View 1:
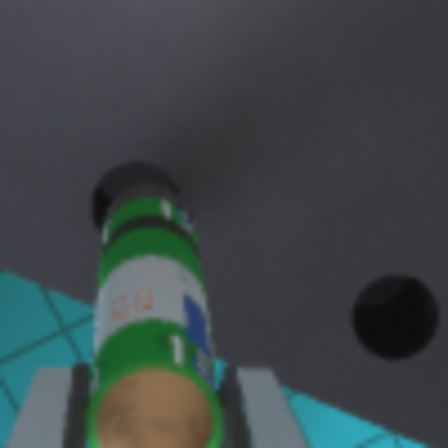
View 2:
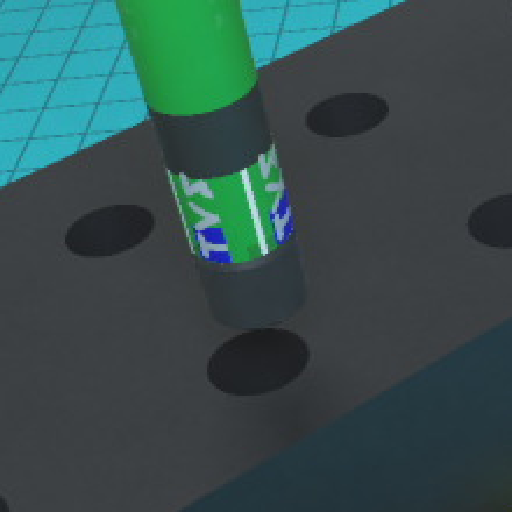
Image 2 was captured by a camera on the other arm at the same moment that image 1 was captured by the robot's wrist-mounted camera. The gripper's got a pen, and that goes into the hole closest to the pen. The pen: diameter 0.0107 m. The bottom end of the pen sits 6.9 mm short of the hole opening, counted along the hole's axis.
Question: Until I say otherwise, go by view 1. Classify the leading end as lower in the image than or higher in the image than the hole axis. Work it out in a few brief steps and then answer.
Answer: Leading end at (149, 226), hole at (136, 206)
Gap along the axis ≈ 6.9 mm
Pushed straight in, it lands at (148, 214)
Its miss has a component of 8.3 px down in the image
Scale that way ≈ 8.0 px/mm
Offset = 8.3 / 8.0 = 1.0 mm
Answer: lower
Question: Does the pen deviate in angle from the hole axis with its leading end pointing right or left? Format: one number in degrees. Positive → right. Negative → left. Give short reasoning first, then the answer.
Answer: Leading end at (149, 226)
50 mm back along its center line: (152, 339)
If it were straight, that would be at (152, 339)
The difference has a component of 0.0 px left
At about 10.95 px/mm, that's 0.0 / 10.95 = 0.0 mm
Its back end leans asin(0.0 / 50) = 0° that way
Answer: 0
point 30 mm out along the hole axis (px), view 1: (135, 261)
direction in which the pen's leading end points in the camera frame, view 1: [0.02, -0.28, 0.96]
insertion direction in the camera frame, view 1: [0.02, -0.28, 0.96]
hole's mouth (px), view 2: (258, 361)
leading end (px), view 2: (260, 304)
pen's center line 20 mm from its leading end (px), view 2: (215, 138)
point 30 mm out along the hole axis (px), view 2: (188, 117)
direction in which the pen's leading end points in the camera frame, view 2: [0.12, 0.74, 0.67]
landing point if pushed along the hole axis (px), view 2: (274, 354)
